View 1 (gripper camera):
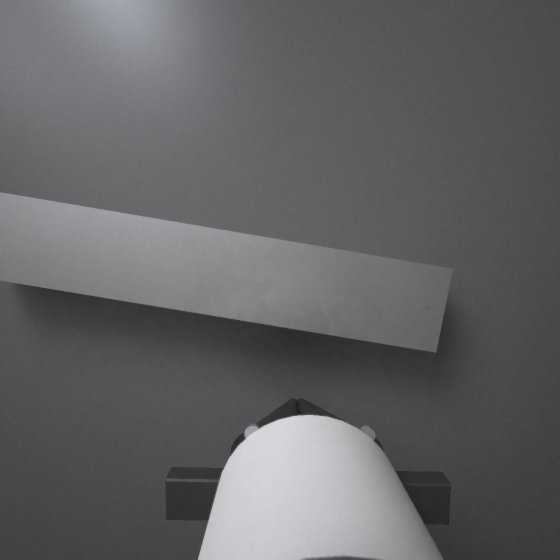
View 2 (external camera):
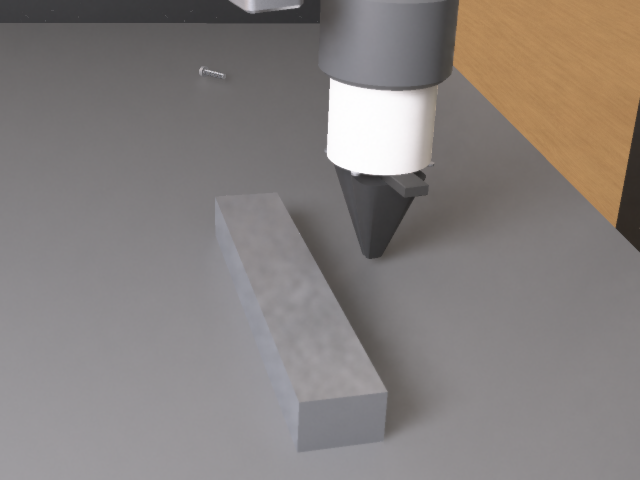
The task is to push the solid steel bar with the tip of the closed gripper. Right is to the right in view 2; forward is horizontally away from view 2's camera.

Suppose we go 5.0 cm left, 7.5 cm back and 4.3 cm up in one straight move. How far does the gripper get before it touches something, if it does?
All the way
